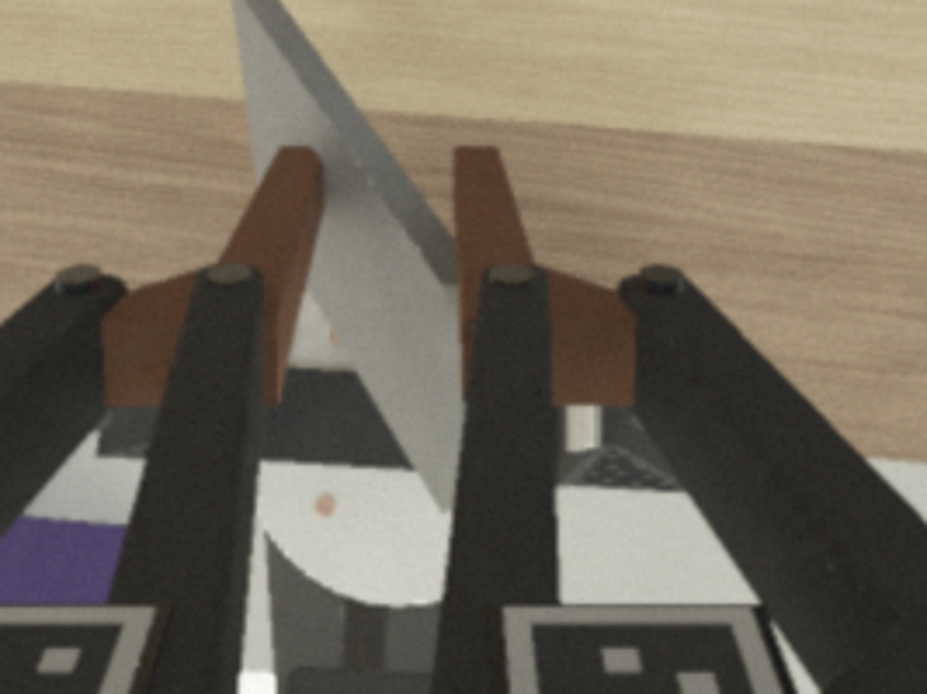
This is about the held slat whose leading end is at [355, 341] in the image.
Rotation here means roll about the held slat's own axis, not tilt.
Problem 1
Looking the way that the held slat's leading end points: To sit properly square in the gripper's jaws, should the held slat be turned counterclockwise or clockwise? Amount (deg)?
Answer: 29.4 deg clockwise
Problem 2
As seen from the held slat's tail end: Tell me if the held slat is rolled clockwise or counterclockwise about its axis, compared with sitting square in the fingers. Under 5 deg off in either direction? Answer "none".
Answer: counterclockwise
